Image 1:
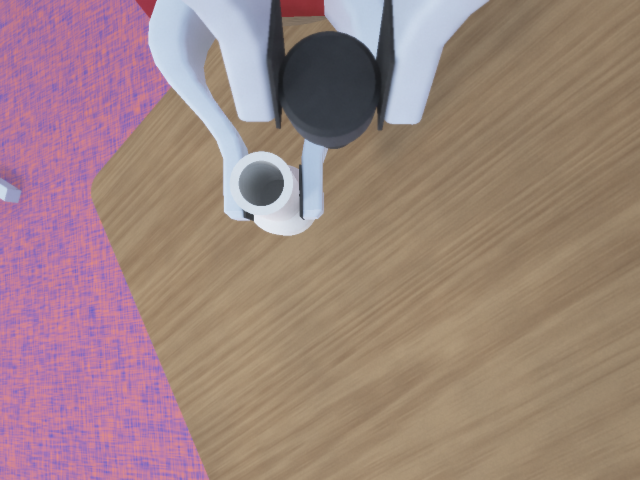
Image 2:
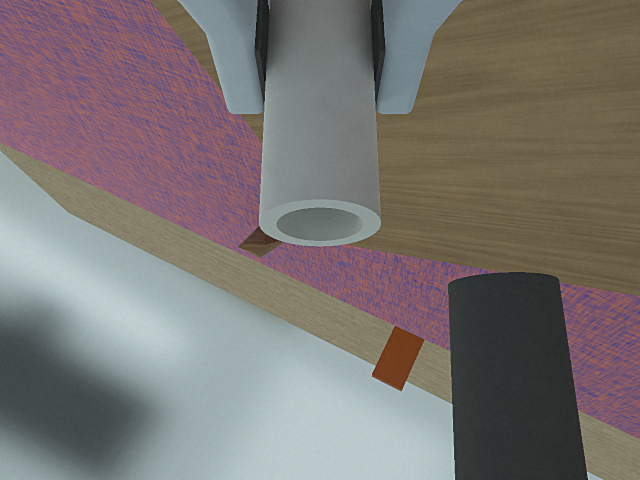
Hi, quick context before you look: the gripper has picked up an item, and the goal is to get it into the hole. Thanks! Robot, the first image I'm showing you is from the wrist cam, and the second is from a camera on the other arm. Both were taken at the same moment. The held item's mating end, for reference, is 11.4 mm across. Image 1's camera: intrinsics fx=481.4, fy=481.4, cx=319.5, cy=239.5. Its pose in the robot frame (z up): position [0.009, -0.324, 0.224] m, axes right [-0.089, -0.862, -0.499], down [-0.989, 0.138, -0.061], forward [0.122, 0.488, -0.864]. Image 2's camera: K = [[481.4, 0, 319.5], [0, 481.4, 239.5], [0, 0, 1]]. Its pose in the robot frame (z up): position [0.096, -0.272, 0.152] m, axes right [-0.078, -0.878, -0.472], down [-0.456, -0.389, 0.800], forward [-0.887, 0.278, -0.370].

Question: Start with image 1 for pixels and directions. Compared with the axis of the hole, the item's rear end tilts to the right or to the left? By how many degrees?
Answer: 1.1° left

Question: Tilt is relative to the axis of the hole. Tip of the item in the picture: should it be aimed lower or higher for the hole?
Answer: lower

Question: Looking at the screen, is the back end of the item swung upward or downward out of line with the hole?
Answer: downward

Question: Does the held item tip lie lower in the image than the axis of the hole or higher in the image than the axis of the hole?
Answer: Higher
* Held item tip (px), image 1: (334, 125)
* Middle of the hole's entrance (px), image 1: (261, 183)
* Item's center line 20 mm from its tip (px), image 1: (331, 107)
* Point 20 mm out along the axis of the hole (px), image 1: (246, 171)
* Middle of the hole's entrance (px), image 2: (320, 225)
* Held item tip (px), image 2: (501, 283)
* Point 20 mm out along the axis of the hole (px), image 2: (320, 381)
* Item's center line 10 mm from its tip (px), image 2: (510, 384)
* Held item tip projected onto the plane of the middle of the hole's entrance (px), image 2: (488, 185)
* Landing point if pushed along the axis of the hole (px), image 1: (334, 136)

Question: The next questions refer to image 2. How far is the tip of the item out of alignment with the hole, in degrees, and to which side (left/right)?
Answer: 1.8 degrees, right

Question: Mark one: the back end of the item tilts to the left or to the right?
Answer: left
